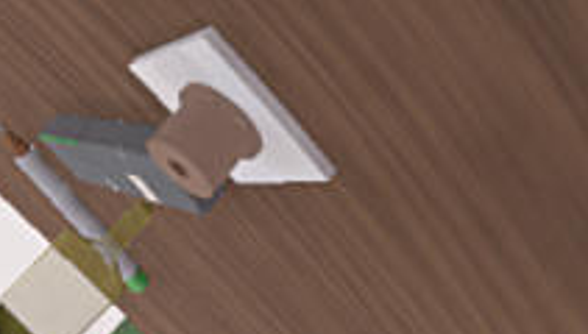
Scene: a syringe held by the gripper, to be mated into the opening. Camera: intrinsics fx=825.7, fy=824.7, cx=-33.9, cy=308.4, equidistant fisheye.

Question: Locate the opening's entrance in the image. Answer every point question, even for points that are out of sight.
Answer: (179, 169)
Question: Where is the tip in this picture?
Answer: (147, 207)
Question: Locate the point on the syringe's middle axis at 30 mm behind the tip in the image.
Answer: (45, 311)
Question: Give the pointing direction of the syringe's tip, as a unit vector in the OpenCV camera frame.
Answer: [0.70, -0.71, 0.00]
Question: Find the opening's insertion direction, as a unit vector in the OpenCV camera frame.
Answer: [0.67, -0.74, 0.02]
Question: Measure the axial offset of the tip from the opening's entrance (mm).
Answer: 11 mm
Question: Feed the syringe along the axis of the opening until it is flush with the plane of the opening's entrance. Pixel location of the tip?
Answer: (179, 169)
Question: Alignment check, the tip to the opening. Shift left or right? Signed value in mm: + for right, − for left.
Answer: 0
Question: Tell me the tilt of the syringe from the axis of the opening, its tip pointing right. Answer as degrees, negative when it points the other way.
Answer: 2.9
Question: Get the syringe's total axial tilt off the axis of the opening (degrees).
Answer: 3.0 degrees
